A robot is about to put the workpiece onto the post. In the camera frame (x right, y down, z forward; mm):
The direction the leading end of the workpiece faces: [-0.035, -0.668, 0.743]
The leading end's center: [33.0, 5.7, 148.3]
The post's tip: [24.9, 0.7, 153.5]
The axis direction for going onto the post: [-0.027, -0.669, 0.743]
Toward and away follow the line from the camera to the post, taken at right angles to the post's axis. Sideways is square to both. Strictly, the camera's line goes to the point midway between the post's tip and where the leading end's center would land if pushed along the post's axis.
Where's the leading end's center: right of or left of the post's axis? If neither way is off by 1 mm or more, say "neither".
Right
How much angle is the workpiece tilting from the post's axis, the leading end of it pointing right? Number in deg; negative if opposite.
0
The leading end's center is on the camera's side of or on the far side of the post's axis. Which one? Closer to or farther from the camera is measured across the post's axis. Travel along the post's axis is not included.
Far side
